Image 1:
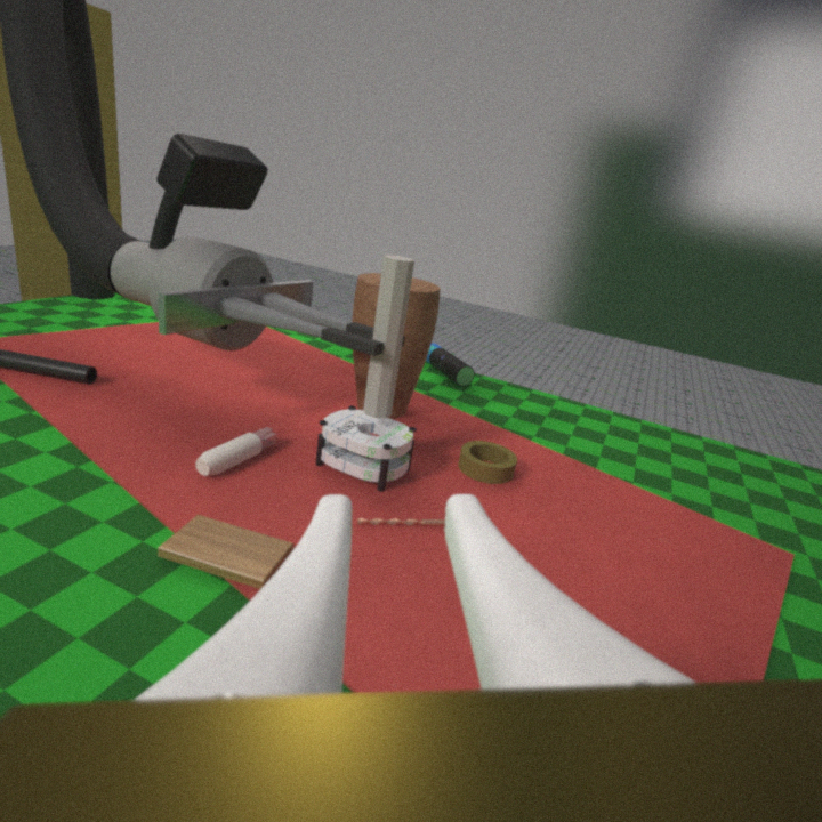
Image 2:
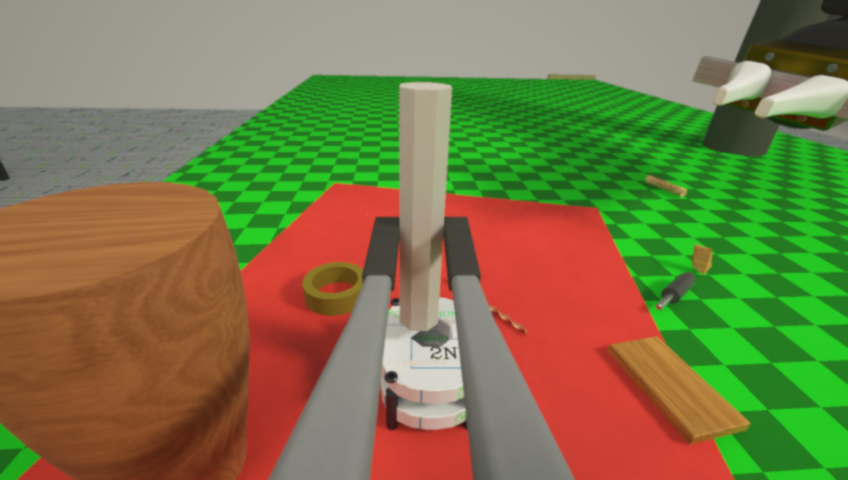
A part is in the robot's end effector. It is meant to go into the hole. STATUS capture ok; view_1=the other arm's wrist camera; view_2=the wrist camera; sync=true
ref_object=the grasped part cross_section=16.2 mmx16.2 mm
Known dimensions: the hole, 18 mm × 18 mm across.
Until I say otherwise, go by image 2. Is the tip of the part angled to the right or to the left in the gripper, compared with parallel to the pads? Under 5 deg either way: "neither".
neither
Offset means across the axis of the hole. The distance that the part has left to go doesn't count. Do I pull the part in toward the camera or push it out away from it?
Push it out away from the camera, 1.8 mm.
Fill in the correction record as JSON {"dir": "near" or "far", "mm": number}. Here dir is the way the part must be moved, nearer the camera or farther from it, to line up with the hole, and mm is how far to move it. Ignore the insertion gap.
{"dir": "far", "mm": 1.8}
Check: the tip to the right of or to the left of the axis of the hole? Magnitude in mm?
left, 5.4 mm
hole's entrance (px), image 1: (373, 428)
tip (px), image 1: (377, 412)
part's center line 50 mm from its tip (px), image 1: (388, 335)
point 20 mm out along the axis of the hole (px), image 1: (377, 399)
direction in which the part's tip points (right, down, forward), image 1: [-0.15, 0.91, 0.39]
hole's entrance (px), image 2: (430, 330)
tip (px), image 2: (418, 317)
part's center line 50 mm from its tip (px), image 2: (421, 213)
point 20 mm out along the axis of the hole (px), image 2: (432, 295)
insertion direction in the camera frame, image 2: [-0.03, 0.88, 0.48]
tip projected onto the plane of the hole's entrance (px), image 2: (418, 333)
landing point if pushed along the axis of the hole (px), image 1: (375, 425)
